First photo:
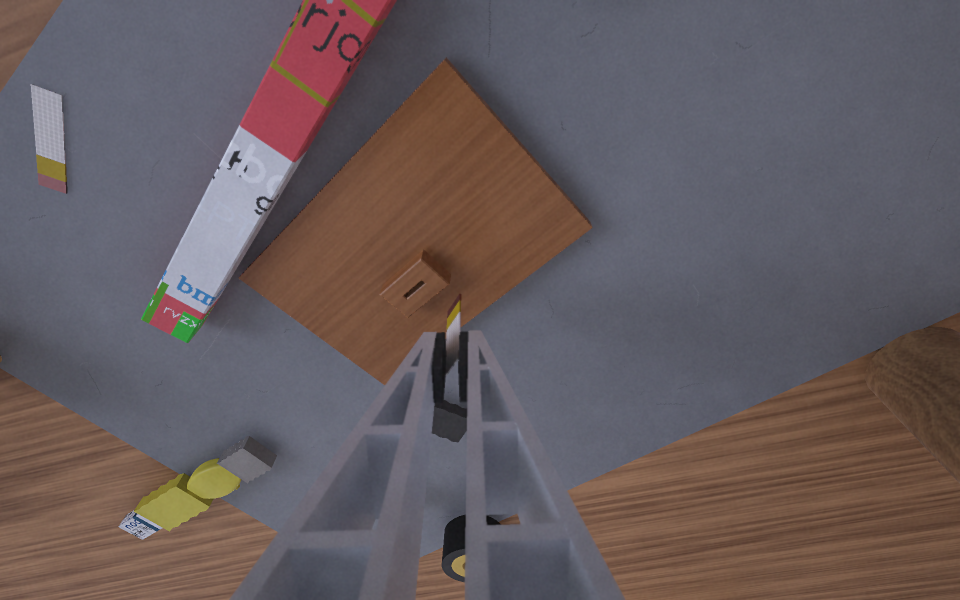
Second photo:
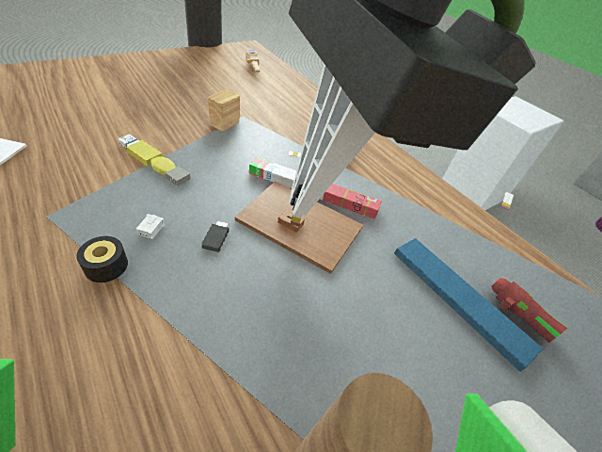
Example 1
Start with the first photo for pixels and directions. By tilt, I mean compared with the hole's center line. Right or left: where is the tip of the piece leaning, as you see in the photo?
left
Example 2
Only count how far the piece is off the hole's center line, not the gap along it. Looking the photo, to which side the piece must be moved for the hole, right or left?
Left
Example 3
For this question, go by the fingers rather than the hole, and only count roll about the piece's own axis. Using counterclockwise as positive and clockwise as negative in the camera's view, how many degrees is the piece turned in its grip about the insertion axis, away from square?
-32°
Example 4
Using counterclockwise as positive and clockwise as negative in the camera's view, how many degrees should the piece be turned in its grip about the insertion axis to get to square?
+32°
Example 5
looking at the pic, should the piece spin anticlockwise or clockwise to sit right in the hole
clockwise
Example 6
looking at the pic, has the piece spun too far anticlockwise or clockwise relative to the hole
anticlockwise
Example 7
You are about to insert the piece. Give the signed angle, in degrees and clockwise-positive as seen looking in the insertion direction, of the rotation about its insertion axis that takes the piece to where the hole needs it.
+16°
